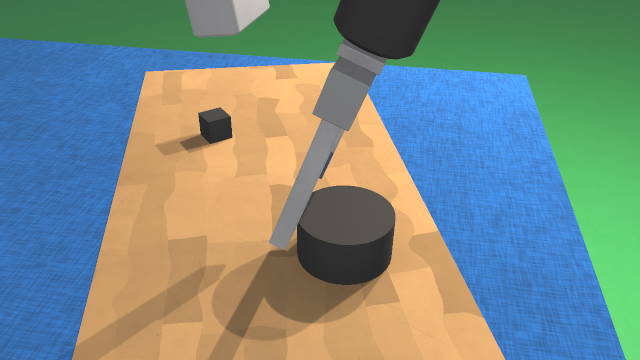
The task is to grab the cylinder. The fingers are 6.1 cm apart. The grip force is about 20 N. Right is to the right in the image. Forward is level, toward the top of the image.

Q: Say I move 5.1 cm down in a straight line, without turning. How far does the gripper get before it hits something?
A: About 1.0 cm
